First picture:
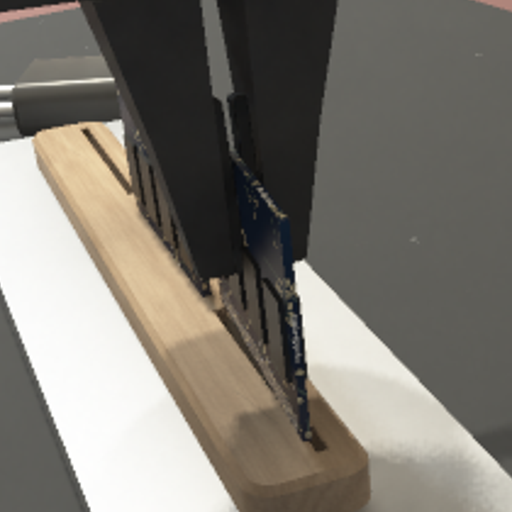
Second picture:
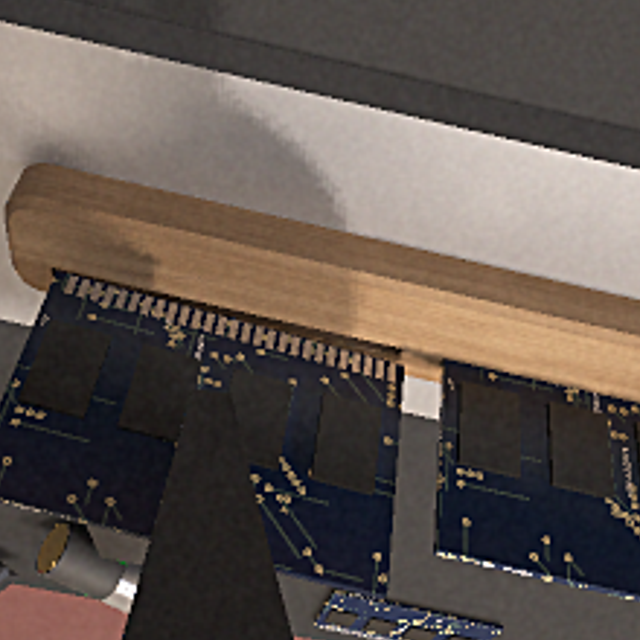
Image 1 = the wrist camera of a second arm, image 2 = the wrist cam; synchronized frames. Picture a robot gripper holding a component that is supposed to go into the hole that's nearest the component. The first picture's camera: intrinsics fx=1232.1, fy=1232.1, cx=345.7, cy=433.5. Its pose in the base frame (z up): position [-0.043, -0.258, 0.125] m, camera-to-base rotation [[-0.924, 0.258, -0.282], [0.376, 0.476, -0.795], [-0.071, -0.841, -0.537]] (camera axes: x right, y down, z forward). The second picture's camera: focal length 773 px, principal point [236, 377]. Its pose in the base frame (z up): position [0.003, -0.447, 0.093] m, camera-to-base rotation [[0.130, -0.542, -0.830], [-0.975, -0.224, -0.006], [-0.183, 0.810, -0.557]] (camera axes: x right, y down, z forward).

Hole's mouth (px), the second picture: [225, 312]
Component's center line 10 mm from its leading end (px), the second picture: [220, 371]
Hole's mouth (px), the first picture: [264, 372]
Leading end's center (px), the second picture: [232, 320]
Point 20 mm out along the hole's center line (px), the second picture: [199, 418]
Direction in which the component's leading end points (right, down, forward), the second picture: [0.18, -0.81, 0.56]
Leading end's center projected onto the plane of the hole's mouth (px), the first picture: [262, 369]
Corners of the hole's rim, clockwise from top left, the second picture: [53, 269], [399, 348], [395, 355], [53, 277]
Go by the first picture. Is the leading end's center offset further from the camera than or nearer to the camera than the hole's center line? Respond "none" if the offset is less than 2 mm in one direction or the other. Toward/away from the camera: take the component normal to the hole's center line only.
none
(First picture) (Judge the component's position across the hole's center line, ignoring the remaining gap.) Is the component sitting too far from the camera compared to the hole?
Yes
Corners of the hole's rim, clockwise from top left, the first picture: [213, 311], [223, 308], [327, 446], [315, 450]
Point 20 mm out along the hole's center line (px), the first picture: [252, 270]
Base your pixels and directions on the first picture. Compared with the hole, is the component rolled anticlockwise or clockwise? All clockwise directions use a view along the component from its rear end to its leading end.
Clockwise
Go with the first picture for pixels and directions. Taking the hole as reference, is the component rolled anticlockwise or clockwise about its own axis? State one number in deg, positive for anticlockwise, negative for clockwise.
-4
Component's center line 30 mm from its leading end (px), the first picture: [242, 205]
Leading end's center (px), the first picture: [261, 362]
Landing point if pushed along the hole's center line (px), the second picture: [234, 314]
